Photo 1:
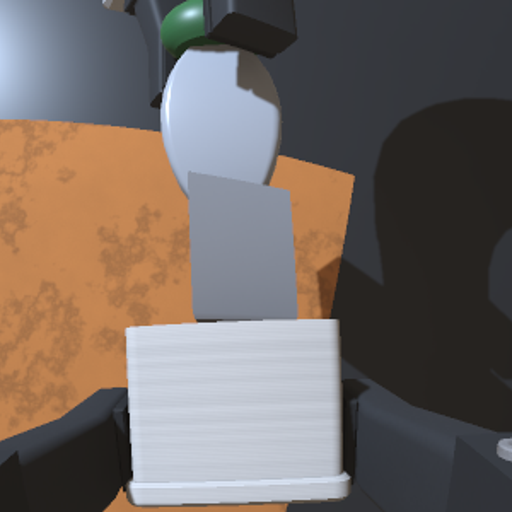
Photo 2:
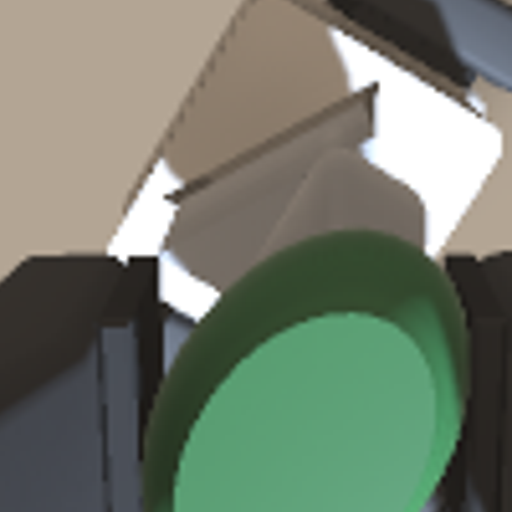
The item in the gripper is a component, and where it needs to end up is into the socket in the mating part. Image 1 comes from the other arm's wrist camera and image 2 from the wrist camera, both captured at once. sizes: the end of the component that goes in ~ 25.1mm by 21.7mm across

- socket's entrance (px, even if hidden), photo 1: (232, 330)
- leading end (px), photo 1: (231, 324)
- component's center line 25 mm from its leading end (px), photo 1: (226, 214)
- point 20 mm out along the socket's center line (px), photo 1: (228, 241)
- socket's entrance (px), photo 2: (303, 200)
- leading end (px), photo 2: (299, 202)
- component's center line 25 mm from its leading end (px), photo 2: (300, 246)
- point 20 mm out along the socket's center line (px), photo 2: (304, 234)
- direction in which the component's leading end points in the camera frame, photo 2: [0.06, -0.32, 0.95]
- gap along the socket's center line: 2 mm
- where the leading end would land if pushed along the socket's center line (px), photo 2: (299, 199)
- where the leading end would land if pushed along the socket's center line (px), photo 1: (231, 331)
